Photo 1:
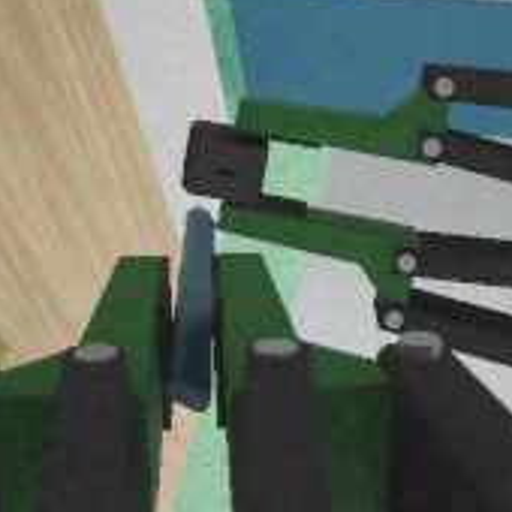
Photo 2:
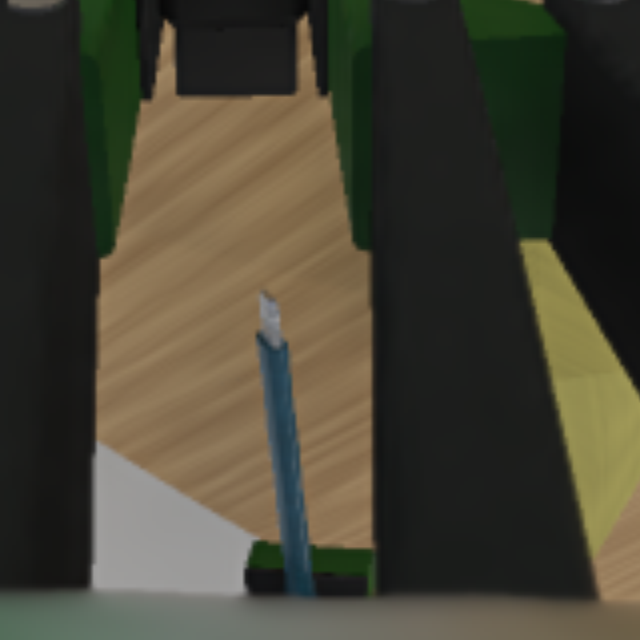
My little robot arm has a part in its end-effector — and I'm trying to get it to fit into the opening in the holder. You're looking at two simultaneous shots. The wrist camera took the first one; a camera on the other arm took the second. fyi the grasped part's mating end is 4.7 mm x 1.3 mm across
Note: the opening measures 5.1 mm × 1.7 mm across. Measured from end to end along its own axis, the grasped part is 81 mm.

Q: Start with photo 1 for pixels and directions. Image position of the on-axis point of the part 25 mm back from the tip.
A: (198, 250)

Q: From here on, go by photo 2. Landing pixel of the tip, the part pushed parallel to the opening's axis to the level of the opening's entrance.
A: (259, 59)

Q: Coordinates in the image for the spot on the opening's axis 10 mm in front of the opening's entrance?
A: (240, 151)

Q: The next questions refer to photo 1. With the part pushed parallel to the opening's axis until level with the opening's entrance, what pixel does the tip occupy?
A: (201, 178)

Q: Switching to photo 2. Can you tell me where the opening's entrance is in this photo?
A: (237, 74)

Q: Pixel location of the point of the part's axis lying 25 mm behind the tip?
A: (283, 444)

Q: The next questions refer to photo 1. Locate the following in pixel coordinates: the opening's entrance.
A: (226, 172)

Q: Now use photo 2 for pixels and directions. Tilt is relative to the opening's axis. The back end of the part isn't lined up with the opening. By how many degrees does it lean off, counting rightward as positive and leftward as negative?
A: +4°

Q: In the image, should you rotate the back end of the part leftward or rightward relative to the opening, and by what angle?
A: Leftward, 4°

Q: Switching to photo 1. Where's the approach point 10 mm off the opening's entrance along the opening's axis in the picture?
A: (227, 180)

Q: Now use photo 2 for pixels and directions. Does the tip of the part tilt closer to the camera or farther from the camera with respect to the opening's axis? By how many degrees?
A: 1 deg closer

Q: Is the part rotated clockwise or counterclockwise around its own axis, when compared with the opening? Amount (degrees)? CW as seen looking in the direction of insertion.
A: Hard to tell from this view: probably between 50 deg clockwise and 14 deg clockwise. A closer look or another angle would help.

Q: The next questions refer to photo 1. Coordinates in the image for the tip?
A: (201, 210)

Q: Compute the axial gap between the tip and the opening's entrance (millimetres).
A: 33.0

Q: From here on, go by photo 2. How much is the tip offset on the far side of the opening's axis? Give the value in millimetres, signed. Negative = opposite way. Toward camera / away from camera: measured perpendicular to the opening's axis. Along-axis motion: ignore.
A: 5.6

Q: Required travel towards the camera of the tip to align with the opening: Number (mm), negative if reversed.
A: 5.6

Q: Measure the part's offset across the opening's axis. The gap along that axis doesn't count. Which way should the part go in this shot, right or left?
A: It should go left.

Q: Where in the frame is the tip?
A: (266, 294)
